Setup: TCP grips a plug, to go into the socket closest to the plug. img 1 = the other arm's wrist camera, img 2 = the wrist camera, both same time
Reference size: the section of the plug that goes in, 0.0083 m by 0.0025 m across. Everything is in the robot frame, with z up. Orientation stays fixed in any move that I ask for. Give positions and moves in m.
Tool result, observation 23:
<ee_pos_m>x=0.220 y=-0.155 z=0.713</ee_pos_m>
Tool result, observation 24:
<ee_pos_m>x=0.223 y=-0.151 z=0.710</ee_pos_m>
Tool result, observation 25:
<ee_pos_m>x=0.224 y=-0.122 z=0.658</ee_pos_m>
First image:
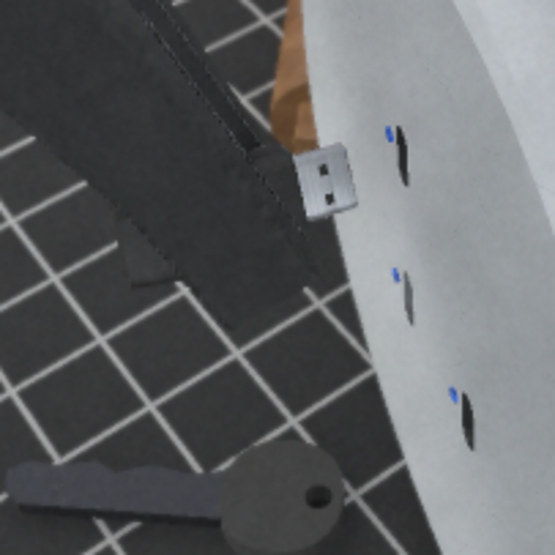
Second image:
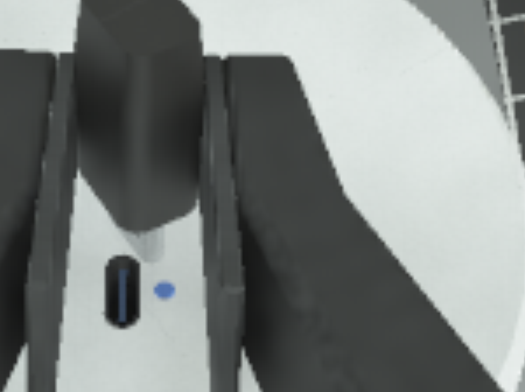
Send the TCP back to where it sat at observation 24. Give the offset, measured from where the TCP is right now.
x=-0.001 y=-0.029 z=0.052
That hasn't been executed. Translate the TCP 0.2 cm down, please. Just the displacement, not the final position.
x=0.000 y=0.000 z=-0.002
